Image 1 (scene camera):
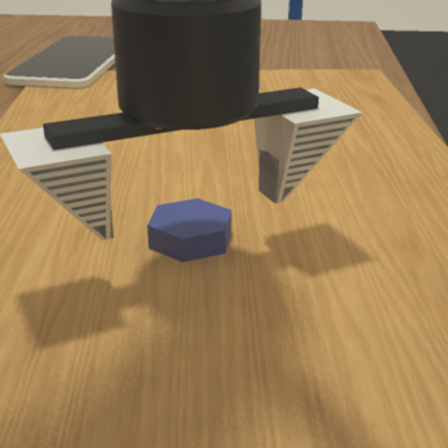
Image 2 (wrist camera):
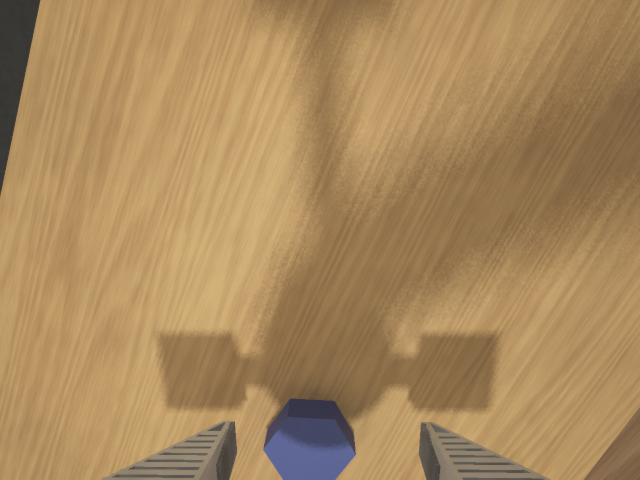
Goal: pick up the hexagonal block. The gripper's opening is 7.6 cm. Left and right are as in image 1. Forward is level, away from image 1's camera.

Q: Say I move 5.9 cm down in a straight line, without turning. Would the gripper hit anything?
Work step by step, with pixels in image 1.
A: Path of the gripper's tip: [190, 213] to [193, 321]
Height above the table: 2.6 cm to -3.3 cm
After 2.7 cm, a finger hits the table at [117, 291].
Answer: Yes
